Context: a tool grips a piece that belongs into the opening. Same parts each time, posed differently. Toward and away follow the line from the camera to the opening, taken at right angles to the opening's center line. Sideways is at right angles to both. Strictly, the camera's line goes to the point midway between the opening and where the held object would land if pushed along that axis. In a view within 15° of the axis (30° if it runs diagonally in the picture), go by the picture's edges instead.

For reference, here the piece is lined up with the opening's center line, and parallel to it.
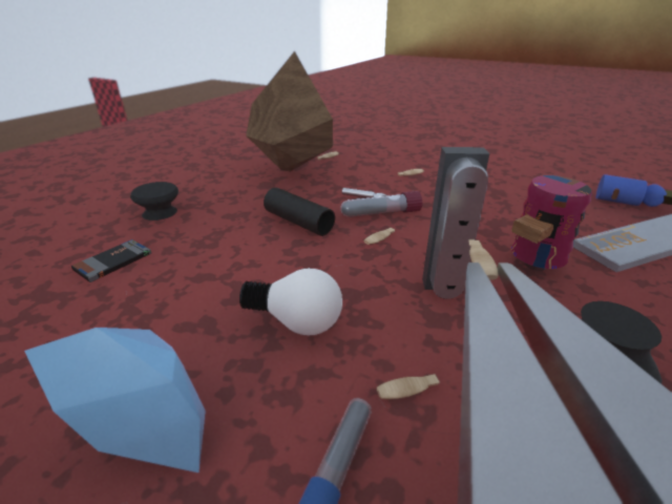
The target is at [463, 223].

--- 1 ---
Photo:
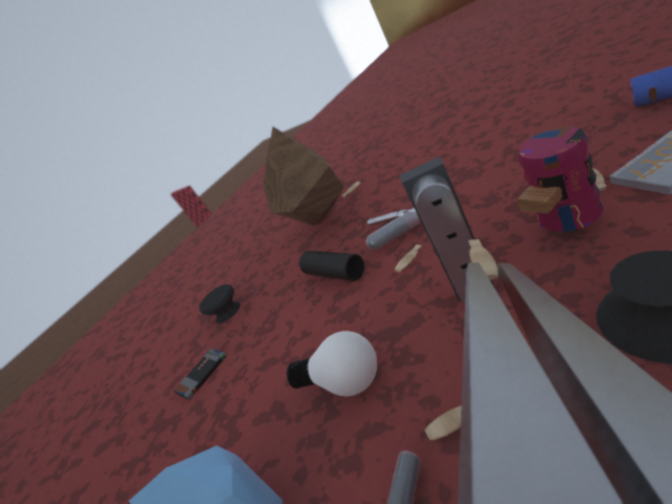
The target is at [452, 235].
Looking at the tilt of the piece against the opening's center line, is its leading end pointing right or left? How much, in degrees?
0°
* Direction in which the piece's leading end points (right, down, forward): [0.03, -0.53, 0.85]
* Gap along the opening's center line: 10.6 mm

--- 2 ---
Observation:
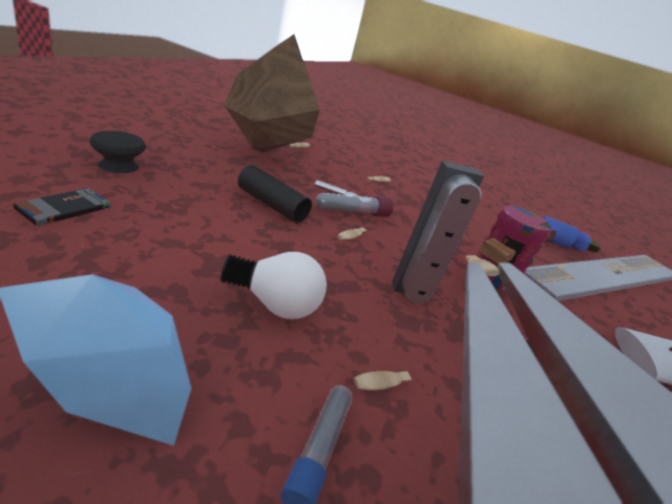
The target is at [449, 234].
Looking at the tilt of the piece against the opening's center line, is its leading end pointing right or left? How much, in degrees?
Left, 9°
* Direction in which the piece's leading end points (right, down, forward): [0.00, -0.18, 0.98]
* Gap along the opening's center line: 27.0 mm

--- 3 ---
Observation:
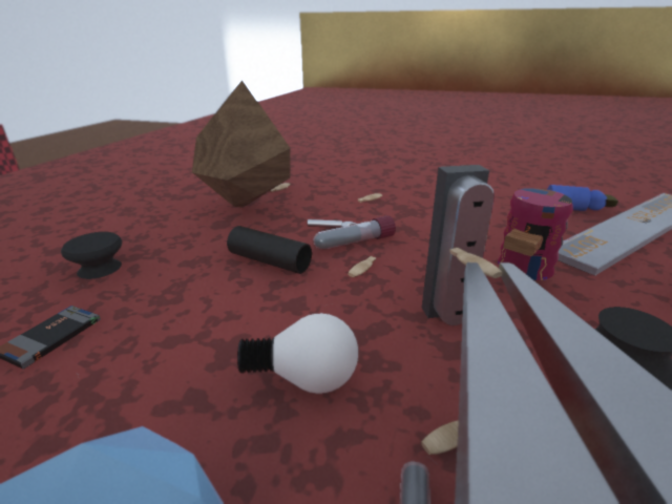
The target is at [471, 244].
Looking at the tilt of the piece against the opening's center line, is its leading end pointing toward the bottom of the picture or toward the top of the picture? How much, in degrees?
Down, 13°
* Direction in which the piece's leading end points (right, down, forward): [-0.41, -0.34, 0.84]
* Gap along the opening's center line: 4.5 mm

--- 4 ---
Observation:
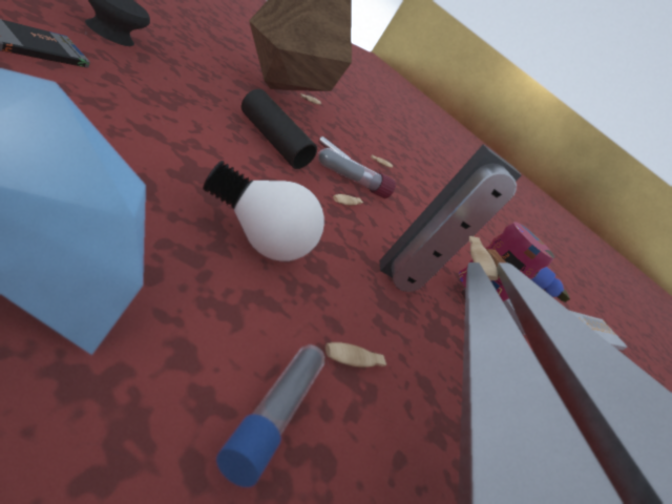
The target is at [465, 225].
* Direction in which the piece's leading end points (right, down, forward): [0.01, -0.59, 0.81]
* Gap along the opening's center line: 9.9 mm

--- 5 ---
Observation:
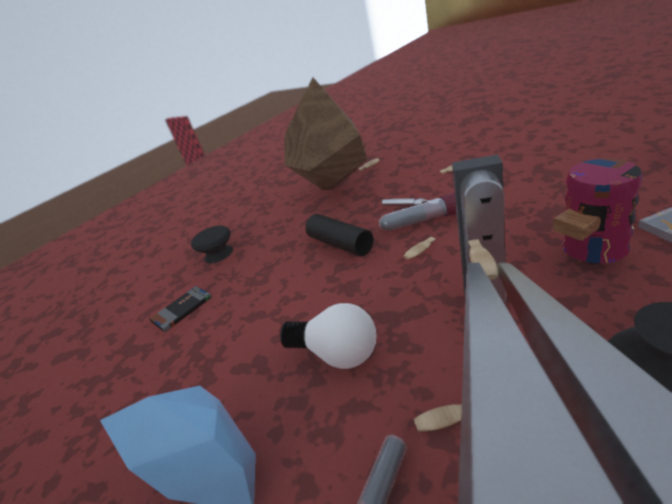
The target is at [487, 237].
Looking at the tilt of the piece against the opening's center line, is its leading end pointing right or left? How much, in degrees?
Left, 6°
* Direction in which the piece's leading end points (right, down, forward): [0.02, -0.52, 0.85]
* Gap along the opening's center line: 7.3 mm

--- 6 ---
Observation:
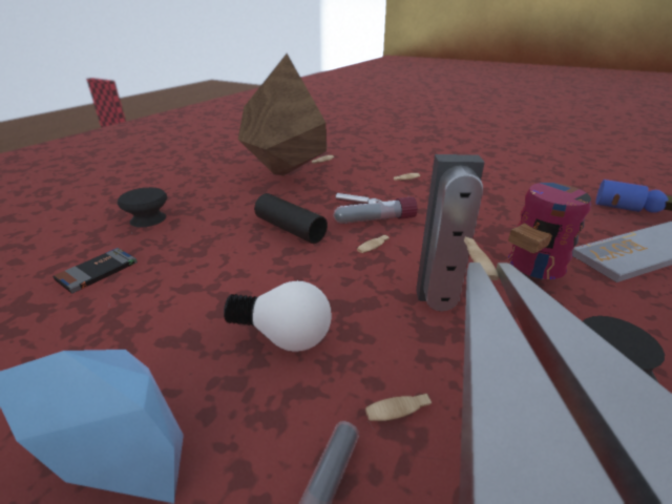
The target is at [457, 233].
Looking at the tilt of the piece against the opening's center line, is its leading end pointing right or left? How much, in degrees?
Left, 5°
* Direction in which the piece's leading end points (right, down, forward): [-0.11, -0.57, 0.81]
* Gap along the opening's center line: 8.1 mm

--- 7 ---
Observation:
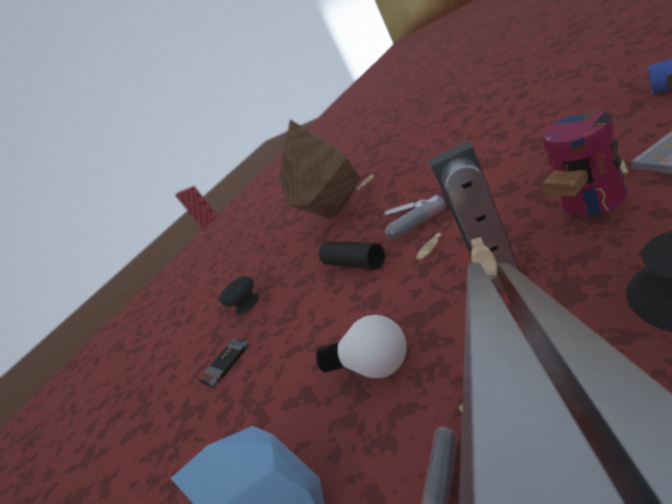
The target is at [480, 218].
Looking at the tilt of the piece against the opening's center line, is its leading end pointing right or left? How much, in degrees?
Right, 4°
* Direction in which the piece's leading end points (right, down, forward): [0.09, -0.55, 0.83]
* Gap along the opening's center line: 17.6 mm
